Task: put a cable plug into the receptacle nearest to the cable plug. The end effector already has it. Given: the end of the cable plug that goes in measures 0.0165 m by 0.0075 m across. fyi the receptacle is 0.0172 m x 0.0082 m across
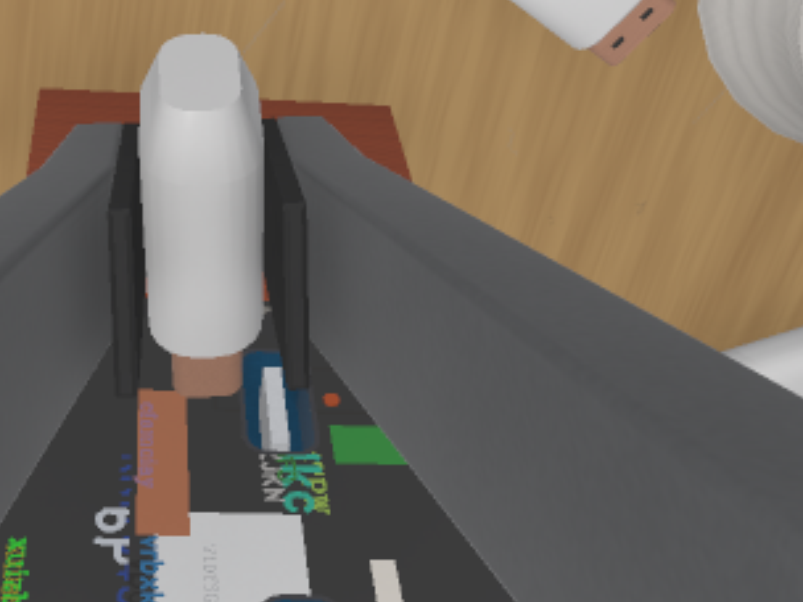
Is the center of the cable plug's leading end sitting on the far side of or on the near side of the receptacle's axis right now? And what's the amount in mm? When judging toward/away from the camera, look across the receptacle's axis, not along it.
9.3 mm to the near side
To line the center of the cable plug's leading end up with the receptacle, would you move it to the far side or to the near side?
Far side
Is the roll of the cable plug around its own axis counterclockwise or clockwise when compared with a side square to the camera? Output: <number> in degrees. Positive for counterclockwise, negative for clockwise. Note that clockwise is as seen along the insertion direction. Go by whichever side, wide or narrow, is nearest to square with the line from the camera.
1
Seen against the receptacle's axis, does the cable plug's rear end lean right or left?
Left
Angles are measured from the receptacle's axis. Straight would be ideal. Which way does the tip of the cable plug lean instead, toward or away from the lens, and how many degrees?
Away from the lens, 7°
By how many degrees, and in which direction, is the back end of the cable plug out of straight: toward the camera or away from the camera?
7°, toward the camera
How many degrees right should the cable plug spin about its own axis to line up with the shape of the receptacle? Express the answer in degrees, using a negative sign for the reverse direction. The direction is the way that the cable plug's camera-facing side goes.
0
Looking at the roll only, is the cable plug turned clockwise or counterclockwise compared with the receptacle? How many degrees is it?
0°
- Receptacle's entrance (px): (277, 399)
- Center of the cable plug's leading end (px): (205, 340)
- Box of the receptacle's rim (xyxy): [240, 351, 316, 452]
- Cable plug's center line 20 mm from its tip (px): (202, 208)
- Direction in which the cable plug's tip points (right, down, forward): [0.00, 0.82, 0.58]
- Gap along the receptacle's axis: 16.2 mm
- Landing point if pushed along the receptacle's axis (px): (194, 444)
